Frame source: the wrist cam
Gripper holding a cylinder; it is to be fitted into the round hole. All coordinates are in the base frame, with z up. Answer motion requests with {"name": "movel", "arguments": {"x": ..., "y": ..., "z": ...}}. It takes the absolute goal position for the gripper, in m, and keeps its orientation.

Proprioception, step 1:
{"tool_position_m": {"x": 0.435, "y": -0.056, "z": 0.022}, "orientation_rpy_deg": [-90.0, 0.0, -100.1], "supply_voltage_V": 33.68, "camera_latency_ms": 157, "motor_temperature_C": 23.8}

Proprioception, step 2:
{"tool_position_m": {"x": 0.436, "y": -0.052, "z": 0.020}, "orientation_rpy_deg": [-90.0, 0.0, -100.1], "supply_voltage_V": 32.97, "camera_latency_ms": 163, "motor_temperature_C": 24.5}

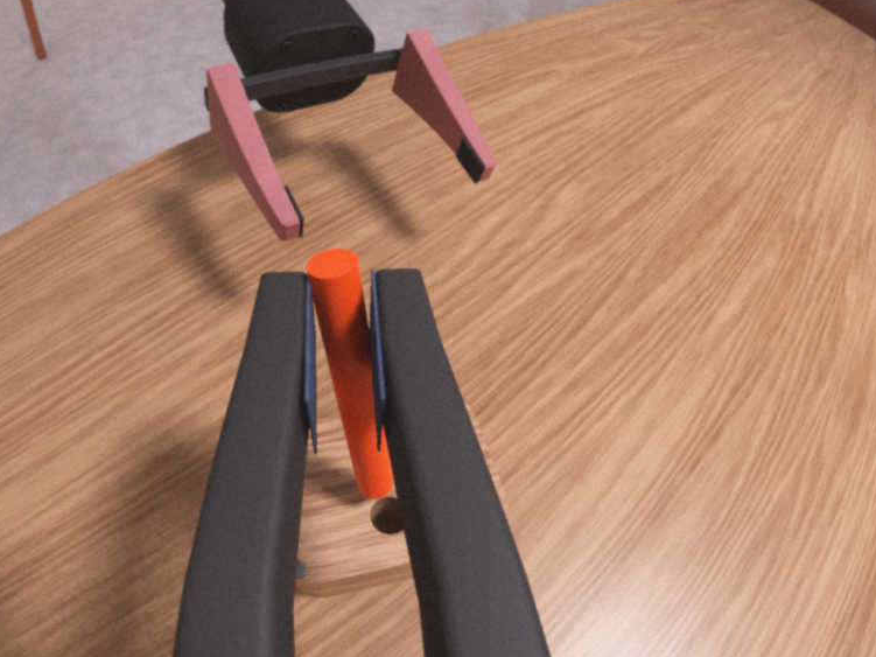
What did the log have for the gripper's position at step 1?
{"x": 0.435, "y": -0.056, "z": 0.022}

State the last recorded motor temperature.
24.5 C

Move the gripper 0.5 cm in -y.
{"name": "movel", "arguments": {"x": 0.436, "y": -0.057, "z": 0.020}}
